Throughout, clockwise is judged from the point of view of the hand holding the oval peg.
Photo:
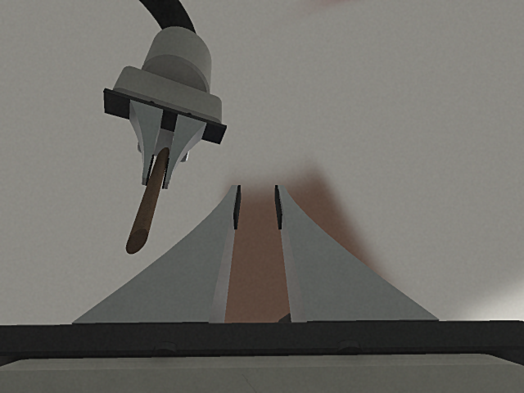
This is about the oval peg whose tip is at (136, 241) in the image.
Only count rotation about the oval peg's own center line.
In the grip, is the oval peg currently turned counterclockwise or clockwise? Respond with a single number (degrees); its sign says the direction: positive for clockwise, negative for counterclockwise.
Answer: -14
